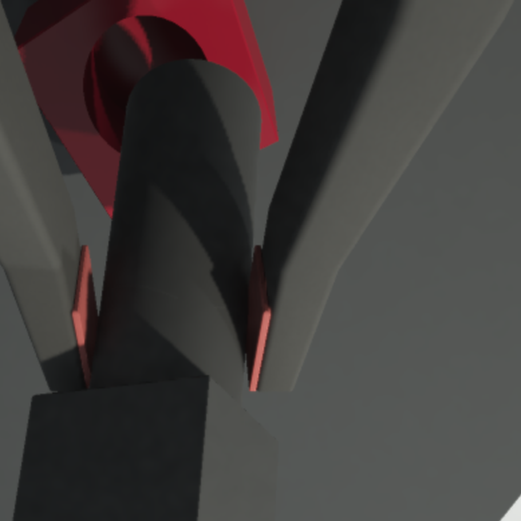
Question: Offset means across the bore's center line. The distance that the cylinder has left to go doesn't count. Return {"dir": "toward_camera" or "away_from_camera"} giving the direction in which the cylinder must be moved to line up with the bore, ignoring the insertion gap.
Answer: {"dir": "away_from_camera"}
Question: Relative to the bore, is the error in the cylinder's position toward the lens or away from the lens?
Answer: Toward the lens
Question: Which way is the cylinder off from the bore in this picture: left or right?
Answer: right
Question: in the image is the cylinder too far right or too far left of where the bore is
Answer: too far right
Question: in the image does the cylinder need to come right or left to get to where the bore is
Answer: left
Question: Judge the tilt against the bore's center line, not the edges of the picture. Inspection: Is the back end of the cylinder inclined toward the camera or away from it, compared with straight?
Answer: The back end is inclined 20° away from the camera.
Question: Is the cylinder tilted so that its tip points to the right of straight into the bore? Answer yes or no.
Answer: yes
